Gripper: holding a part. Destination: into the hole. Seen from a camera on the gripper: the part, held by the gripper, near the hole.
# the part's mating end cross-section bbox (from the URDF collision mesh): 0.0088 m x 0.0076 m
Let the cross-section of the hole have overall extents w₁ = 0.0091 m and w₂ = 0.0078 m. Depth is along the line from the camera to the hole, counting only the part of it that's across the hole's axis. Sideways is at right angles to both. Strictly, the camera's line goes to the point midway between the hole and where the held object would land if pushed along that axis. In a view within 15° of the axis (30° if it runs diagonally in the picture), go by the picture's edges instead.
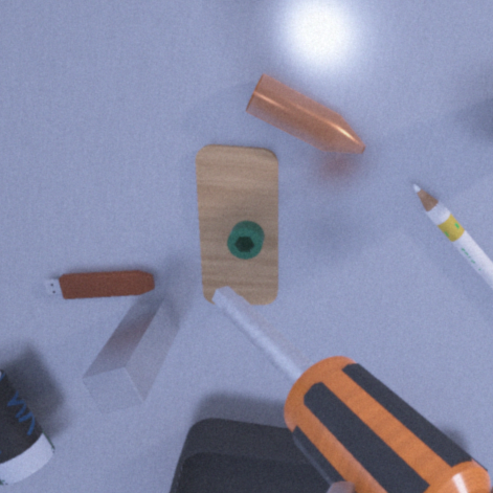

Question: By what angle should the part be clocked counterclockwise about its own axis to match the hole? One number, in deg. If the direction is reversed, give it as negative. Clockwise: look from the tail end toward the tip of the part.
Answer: -5.0

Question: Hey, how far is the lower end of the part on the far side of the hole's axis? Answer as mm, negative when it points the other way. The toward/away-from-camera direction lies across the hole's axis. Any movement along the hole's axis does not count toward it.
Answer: +2.9

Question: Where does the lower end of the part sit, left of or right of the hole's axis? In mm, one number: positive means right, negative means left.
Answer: -1.1

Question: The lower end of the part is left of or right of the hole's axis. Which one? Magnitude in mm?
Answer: 1.1 mm left

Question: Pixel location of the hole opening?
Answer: (244, 244)

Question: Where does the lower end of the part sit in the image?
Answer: (223, 295)

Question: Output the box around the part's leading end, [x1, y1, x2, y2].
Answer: [213, 287, 232, 304]

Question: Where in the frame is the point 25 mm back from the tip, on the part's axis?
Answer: (250, 323)

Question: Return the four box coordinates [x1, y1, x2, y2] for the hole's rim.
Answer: [234, 236, 254, 252]

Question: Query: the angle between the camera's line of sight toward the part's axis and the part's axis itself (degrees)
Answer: 32.0

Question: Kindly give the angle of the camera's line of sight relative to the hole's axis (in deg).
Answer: 23.3

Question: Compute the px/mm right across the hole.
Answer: 2.3

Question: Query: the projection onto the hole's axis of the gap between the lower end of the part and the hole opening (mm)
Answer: 46.2

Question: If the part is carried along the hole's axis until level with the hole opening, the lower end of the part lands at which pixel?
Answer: (240, 249)

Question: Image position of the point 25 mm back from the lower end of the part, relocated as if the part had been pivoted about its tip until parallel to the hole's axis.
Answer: (210, 330)
